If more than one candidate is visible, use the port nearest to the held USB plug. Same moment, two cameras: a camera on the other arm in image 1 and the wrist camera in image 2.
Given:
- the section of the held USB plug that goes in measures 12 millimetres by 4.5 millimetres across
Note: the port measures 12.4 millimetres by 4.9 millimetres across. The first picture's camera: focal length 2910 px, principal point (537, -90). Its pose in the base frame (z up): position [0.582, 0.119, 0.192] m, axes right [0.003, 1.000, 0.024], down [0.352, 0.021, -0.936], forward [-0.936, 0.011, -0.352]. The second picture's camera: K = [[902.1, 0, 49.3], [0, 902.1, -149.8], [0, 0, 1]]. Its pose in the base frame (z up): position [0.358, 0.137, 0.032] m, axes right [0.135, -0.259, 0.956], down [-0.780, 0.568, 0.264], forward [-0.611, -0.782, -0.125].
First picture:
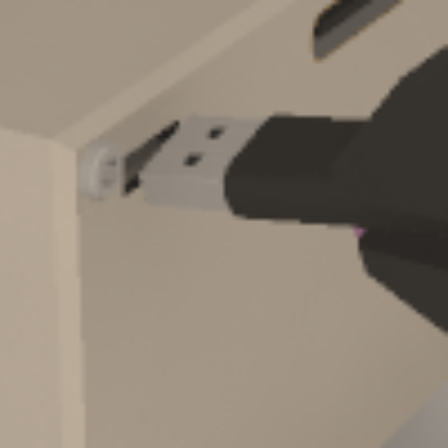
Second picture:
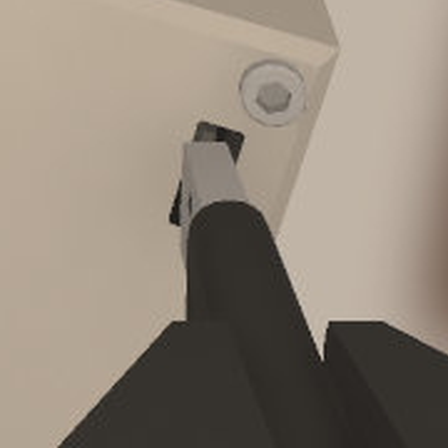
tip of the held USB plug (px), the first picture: (168, 159)
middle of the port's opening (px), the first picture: (151, 157)
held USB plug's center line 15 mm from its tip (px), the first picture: (277, 167)
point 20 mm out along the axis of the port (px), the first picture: (302, 193)
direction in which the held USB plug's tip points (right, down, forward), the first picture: [-0.88, -0.02, 0.48]
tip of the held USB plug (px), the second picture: (202, 194)
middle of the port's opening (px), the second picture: (205, 179)
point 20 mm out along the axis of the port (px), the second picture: (203, 308)
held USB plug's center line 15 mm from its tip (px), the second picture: (231, 293)
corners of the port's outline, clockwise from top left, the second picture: (198, 119), (246, 134), (212, 237), (167, 222)
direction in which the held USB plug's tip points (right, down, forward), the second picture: [0.00, -0.19, 0.98]
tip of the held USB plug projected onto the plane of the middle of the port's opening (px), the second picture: (203, 184)
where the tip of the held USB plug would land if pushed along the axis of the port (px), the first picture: (154, 156)

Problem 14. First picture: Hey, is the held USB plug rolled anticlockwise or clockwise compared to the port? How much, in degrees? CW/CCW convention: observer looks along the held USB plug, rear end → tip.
13.6° anticlockwise

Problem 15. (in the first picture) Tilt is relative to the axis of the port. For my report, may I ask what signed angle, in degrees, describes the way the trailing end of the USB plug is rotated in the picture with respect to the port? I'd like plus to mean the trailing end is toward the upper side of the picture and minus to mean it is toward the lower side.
+7.5°

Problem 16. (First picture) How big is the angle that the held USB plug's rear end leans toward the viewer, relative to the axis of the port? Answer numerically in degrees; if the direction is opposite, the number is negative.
6.9

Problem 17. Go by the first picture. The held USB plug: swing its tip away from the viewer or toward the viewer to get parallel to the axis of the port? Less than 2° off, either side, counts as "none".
toward

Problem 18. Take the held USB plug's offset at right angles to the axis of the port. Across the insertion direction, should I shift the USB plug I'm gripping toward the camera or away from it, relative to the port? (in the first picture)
I should shift it toward the camera.

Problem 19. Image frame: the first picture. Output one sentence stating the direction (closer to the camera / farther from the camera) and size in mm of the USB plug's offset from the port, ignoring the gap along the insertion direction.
The USB plug is 1 mm farther from the camera.
